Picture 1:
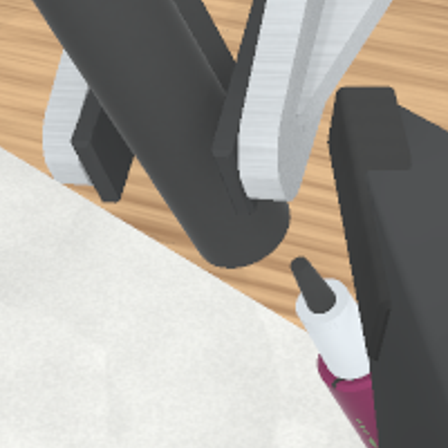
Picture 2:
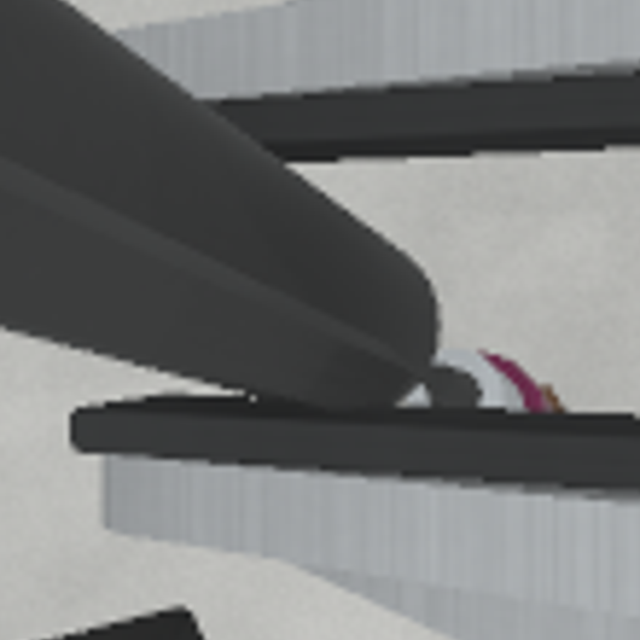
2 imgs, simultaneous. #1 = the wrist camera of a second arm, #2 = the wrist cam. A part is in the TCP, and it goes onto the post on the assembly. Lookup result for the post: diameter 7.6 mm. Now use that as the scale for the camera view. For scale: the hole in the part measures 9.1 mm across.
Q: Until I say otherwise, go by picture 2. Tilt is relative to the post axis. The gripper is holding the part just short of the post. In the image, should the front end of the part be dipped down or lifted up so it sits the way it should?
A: down
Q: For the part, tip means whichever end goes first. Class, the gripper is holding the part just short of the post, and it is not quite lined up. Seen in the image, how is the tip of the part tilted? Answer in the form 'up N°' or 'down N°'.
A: up 3°
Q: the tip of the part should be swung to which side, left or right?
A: left
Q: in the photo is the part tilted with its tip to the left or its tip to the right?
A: right
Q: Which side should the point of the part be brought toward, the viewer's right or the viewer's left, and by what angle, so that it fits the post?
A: The viewer's left, 3°
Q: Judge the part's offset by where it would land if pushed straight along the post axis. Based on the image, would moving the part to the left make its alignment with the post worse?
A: Yes
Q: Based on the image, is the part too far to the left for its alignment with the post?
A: Yes
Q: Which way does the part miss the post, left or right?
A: left
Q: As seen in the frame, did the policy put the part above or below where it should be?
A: Above
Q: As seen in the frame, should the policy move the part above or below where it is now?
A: Below
